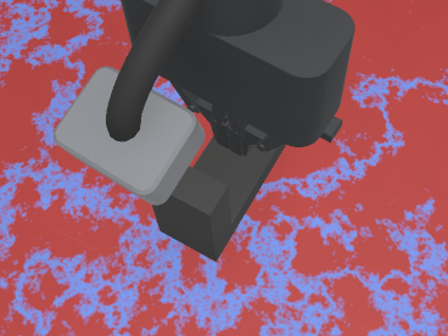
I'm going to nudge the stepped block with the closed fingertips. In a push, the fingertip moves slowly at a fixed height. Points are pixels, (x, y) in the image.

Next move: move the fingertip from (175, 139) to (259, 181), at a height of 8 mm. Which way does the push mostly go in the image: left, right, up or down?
right

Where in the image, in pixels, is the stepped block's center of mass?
(212, 188)

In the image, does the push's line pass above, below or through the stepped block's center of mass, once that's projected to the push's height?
Above it

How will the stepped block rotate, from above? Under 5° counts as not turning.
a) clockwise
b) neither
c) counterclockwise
a
